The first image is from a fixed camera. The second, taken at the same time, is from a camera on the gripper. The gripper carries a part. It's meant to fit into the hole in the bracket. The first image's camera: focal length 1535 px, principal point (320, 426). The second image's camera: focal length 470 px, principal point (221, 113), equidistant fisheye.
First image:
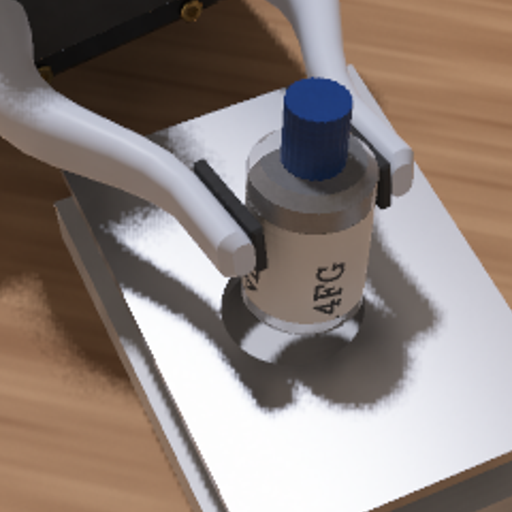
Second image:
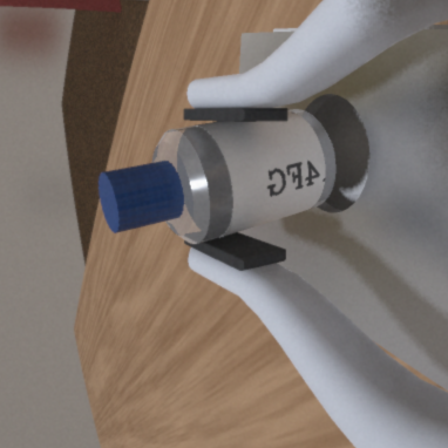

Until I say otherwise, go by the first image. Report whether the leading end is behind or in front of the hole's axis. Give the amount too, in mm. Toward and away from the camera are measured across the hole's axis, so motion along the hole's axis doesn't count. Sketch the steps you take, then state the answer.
The first image: leading end at (301, 297), hole at (292, 304)
The second image: leading end at (307, 157), hole at (328, 153)
Let g be the gap along the axis, d the offset away from the first image's camera, and s the offset to the right in the first image
s ≈ 1.7 mm
In the first image it looks 1.2 mm out along the axis: 0.58 g + 0.81 d = 1.2
In the second image it looks 4.5 mm out along the axis: 0.78 g - 0.5 d + 0.38 s = 4.5
Solving: g = 4.0 mm, d = -1.4 mm
Final answer: in front, 1.4 mm

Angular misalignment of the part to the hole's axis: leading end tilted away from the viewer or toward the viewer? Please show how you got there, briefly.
If it were straight, the part would be seen about 36° from end-on
It's seen about 43° from end-on
Its tail end leans 43 - 36 = 7° away from the viewer, so its leading end points toward the viewer
Final answer: toward

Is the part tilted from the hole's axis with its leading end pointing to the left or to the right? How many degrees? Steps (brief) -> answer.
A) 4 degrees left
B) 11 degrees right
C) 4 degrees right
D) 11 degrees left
Leading end at (301, 297)
30 mm back along its center line: (312, 170)
If it were straight, that would be at (299, 187)
The difference has a component of 14.1 px to the right
At about 6.2 px/mm, that's 14.1 / 6.2 = 2.3 mm
Its tail end leans asin(2.3 / 30) = 4° that way, so its leading end points to the left
Final answer: A

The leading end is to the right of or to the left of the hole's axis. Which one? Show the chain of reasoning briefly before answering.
Leading end at (301, 297), hole at (292, 304)
Gap along the axis ≈ 4.1 mm
Pushed straight in, it lands at (302, 311)
Its miss has a component of 9.2 px to the right
Scale that way ≈ 5.56 px/mm
Offset = 9.2 / 5.56 = 1.7 mm
Final answer: right
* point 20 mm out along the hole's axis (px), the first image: (290, 235)
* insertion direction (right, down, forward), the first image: [0.00, 0.51, 0.86]
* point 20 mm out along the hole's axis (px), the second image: (248, 158)
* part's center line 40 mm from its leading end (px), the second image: (132, 197)
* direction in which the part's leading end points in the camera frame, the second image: [0.85, -0.13, 0.50]
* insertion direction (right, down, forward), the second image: [0.90, 0.00, 0.44]
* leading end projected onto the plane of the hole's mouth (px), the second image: (322, 156)

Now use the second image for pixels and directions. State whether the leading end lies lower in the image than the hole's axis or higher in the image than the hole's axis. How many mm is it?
lower, 0.5 mm

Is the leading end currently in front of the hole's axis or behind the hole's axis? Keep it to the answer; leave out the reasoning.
behind

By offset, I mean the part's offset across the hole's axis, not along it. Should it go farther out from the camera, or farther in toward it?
Farther in toward the camera, 2.1 mm.
